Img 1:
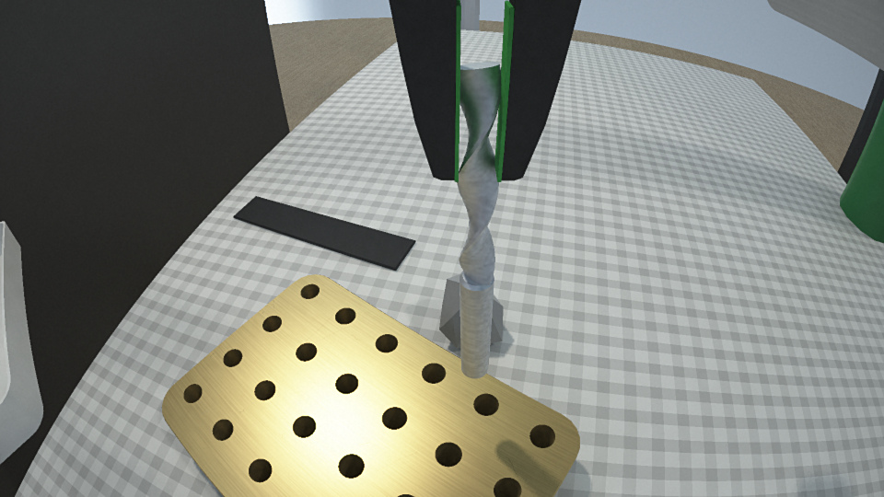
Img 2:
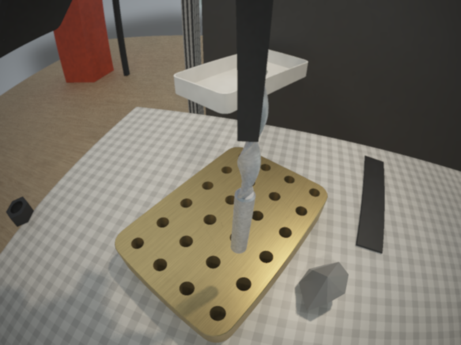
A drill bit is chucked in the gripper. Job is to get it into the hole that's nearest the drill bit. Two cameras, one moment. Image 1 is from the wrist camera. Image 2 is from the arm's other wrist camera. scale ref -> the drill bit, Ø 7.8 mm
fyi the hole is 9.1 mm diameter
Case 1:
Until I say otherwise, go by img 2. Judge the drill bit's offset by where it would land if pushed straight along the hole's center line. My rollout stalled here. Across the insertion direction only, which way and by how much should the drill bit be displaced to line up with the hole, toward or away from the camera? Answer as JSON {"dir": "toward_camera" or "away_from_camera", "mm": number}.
{"dir": "toward_camera", "mm": 5.4}
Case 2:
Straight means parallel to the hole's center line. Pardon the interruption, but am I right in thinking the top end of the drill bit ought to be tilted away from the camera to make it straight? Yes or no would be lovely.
No
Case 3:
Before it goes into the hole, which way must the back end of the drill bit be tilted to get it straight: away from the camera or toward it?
The back end must be tilted 2° toward the camera.
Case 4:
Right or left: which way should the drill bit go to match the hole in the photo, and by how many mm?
Right, 4.7 mm
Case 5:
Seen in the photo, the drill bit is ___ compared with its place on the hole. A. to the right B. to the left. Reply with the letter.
B
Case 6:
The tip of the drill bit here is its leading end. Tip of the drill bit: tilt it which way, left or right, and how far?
2° to the right
